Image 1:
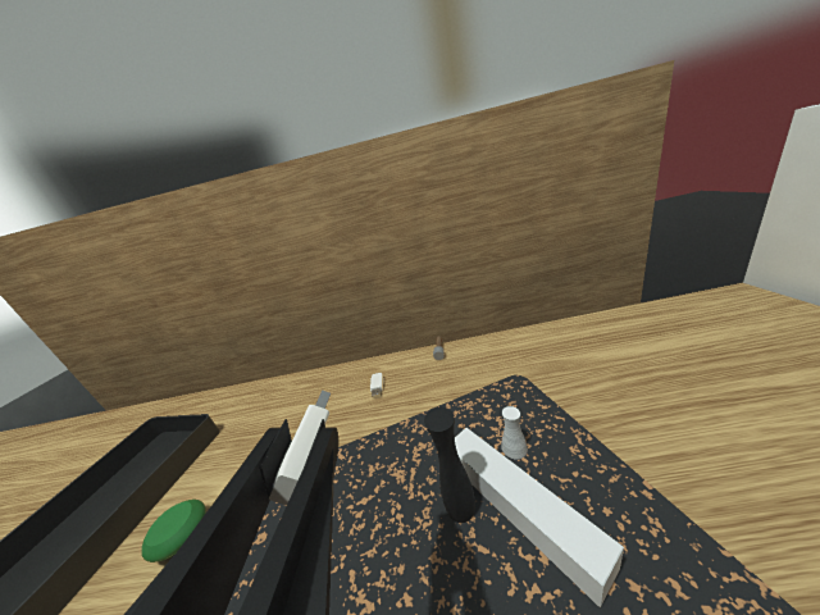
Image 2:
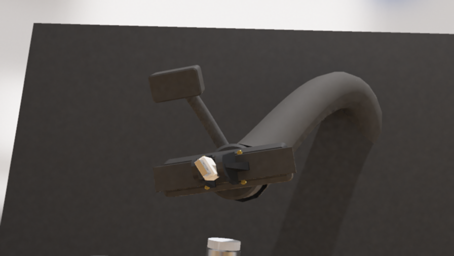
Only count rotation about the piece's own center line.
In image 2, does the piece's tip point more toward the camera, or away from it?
Toward
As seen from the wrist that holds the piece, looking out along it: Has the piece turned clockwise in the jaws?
Yes
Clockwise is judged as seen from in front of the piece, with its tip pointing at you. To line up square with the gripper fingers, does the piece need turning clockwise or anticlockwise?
Clockwise
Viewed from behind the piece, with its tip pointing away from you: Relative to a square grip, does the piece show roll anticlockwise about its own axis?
No
